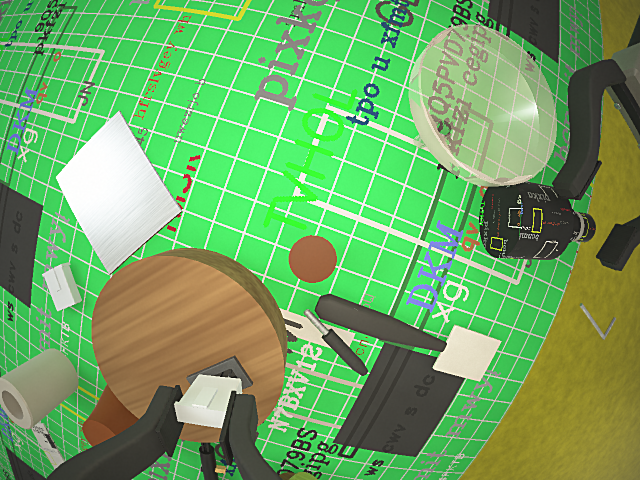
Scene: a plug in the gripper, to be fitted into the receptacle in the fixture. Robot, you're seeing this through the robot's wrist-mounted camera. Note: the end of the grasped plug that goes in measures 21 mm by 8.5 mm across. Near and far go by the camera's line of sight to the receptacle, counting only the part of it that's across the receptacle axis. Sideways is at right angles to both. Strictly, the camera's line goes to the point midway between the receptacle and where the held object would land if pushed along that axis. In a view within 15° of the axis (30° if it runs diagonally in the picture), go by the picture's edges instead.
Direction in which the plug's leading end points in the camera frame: [0.05, -0.09, 0.99]
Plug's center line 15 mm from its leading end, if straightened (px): (212,401)
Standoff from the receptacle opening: 5.9 mm
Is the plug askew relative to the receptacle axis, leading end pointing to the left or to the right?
Right
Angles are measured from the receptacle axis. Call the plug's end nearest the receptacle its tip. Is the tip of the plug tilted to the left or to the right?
The tip is tilted to the right.
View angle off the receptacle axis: 35 degrees
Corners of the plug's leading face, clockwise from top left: (198,373), (241,378), (242,393), (200,388)
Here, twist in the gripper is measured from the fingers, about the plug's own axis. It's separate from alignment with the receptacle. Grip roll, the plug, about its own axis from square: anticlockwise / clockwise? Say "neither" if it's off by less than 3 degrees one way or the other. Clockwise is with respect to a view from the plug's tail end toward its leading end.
neither
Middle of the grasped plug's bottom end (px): (220,383)
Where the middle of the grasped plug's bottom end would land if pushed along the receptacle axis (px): (223,377)
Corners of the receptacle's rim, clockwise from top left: (196,382), (231,368), (240,382), (206,396)
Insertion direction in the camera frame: [0.00, -0.09, 1.00]
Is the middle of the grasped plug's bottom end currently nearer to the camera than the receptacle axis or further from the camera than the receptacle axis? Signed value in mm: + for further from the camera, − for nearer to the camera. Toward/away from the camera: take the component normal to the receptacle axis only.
-4.1
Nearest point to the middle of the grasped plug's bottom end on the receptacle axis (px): (215,388)
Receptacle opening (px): (218,382)
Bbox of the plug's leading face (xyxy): [198, 373, 242, 393]
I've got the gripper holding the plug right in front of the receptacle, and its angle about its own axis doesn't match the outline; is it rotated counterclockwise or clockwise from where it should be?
It's rotated 28° clockwise from where it should be.
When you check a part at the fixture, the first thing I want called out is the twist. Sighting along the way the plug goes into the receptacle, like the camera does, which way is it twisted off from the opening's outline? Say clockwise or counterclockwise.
clockwise
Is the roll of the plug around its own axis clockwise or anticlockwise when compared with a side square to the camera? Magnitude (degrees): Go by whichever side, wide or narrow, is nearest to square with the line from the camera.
30 degrees anticlockwise
